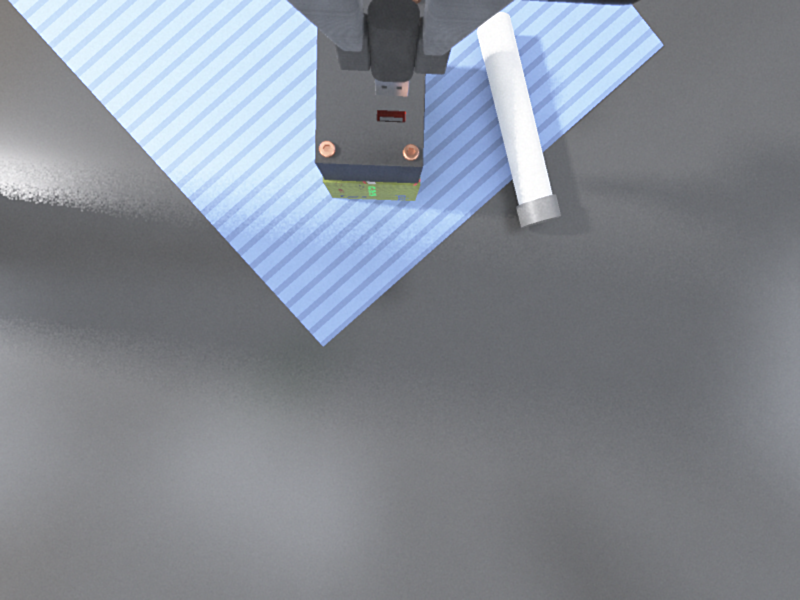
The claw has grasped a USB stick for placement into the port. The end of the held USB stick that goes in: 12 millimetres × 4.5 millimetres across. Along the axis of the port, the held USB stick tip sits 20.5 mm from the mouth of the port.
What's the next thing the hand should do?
It's lined up and straight, so push it straight in.

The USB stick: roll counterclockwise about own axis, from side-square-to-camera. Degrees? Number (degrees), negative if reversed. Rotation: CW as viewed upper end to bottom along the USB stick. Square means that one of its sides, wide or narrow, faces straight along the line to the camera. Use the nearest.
0.1

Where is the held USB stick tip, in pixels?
[391, 89]

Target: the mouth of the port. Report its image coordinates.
[391, 116]

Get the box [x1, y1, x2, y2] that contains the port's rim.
[376, 109, 405, 122]

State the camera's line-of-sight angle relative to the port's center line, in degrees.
25.1°

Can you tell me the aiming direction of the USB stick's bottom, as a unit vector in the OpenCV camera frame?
[-0.04, -0.04, 1.00]

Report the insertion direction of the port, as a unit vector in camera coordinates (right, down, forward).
[-0.04, -0.04, 1.00]

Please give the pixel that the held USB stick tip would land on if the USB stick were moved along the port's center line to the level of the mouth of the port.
[391, 116]
